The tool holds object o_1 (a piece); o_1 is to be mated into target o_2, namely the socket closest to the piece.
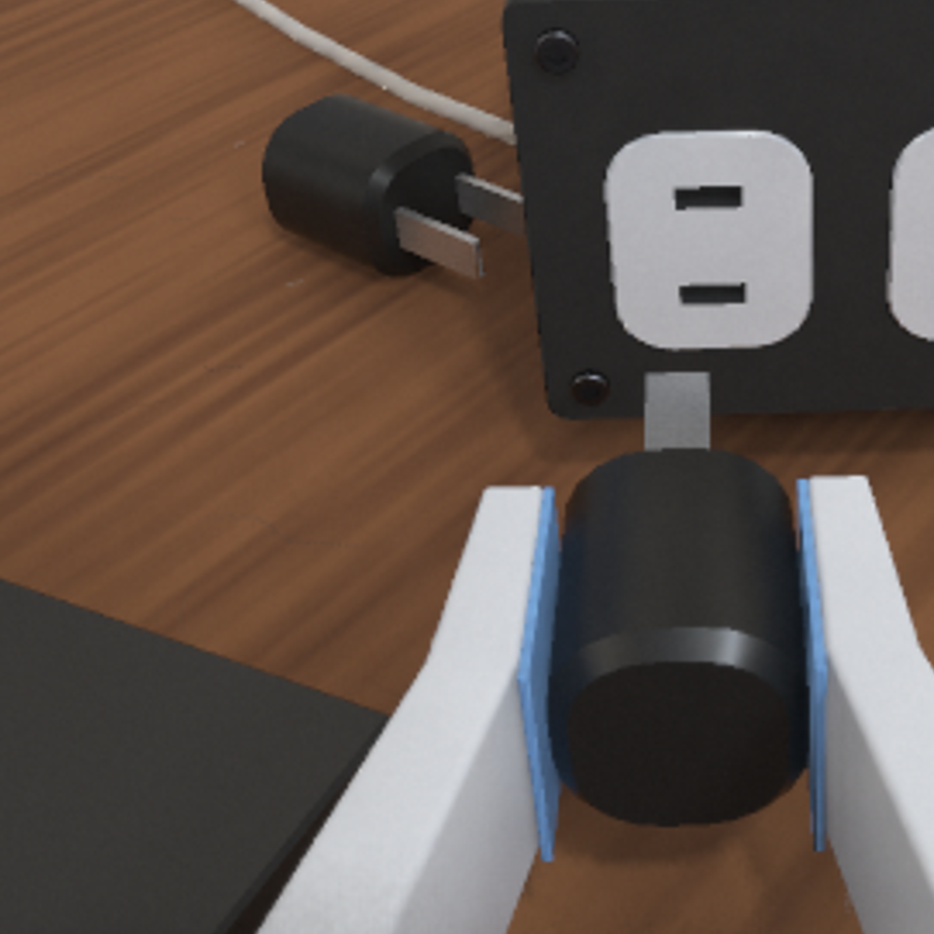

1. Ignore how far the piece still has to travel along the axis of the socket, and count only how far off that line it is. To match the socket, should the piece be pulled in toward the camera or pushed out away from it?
Pulled in
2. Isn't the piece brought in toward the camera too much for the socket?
No
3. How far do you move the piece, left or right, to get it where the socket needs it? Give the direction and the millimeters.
3.4 mm right
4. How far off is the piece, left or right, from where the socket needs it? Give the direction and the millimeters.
3.4 mm left
